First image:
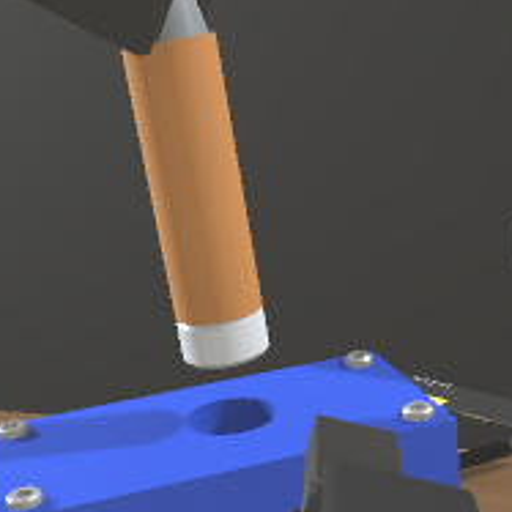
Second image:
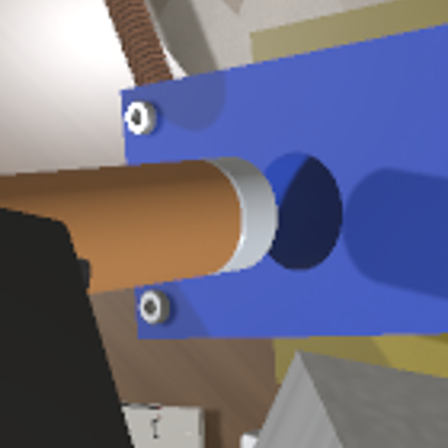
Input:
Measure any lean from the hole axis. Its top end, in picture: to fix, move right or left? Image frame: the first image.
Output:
right

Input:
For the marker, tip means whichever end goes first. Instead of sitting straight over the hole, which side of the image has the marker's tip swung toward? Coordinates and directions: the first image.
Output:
Right

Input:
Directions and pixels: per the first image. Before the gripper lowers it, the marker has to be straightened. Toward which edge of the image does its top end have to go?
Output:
Right

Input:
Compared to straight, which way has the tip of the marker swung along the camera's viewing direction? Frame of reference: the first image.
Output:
Toward the camera

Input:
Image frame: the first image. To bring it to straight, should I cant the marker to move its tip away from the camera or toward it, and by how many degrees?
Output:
Tip away from the camera, 2°

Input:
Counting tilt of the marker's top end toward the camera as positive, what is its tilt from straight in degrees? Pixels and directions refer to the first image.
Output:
-2°
